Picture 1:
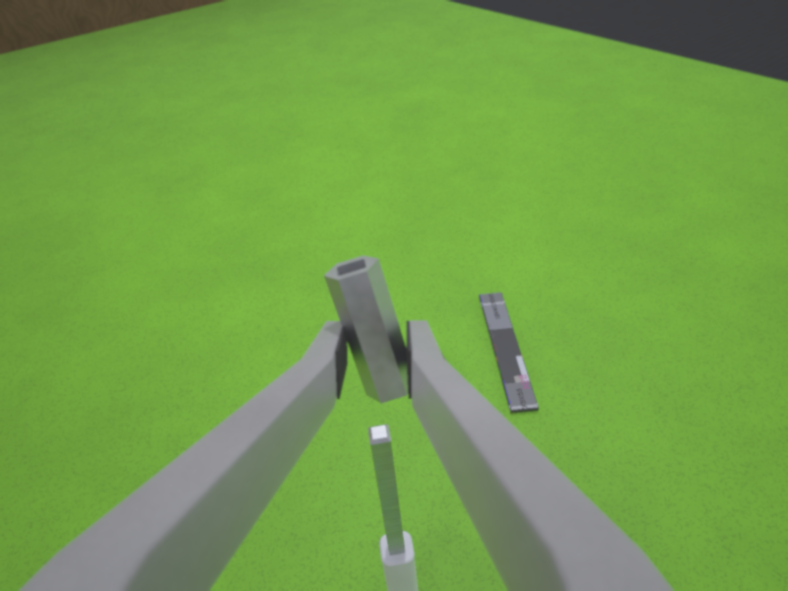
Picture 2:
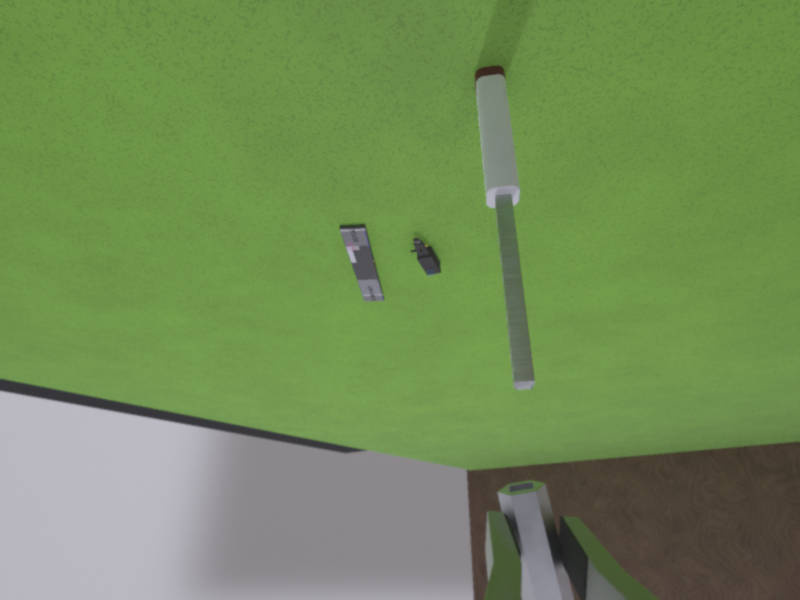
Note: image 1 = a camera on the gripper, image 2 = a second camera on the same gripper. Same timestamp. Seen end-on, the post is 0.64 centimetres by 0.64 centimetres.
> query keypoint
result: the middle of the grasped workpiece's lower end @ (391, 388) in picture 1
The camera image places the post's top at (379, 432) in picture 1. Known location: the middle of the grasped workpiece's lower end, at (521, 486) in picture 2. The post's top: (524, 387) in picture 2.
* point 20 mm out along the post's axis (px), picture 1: (372, 389)
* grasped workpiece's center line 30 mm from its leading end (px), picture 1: (356, 282)
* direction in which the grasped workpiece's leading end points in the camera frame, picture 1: [0.27, 0.88, 0.38]
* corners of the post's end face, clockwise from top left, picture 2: (516, 385), (533, 384), (532, 389), (515, 390)
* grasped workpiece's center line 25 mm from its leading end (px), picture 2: (544, 583)
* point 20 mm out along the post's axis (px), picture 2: (531, 452)
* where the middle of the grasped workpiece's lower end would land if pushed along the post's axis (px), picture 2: (510, 379)
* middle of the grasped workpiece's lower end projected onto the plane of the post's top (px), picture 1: (399, 456)
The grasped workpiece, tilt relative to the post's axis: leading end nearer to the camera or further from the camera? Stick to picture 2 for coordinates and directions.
nearer
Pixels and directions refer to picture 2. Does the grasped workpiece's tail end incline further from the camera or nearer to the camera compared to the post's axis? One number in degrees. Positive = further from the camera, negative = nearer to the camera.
19
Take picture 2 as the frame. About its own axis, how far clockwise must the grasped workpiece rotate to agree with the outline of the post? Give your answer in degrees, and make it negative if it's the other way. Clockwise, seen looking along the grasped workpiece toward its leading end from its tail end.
2
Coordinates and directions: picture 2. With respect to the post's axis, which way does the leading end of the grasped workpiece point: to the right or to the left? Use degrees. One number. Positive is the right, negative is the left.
-8
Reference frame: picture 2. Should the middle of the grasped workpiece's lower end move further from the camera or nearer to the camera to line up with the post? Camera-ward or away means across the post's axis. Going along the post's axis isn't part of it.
further
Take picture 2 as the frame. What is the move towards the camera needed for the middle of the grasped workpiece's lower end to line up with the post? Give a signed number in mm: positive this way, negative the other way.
-10
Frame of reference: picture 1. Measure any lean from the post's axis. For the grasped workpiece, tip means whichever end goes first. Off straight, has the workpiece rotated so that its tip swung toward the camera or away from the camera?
Toward the camera
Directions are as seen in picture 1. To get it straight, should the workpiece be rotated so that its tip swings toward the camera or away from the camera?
Away from the camera
